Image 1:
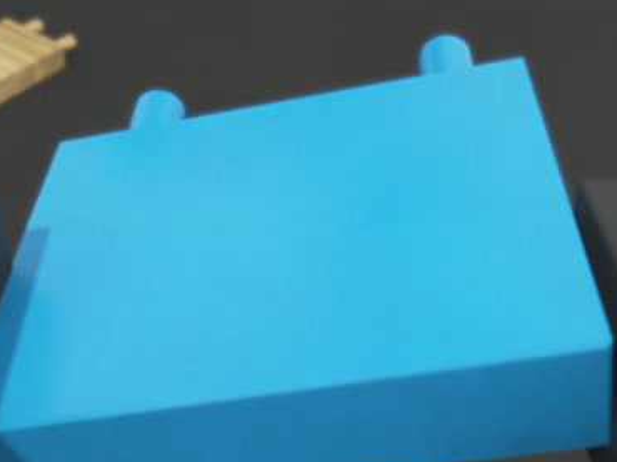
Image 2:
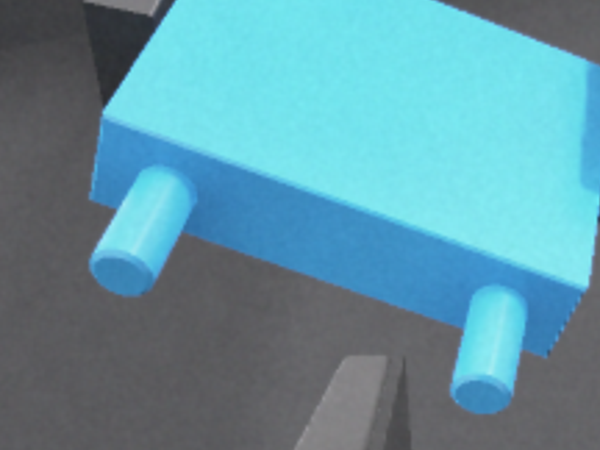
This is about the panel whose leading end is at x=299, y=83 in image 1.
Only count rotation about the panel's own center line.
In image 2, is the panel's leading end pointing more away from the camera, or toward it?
Toward
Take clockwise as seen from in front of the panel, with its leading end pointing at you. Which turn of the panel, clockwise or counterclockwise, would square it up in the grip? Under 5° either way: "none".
Counterclockwise
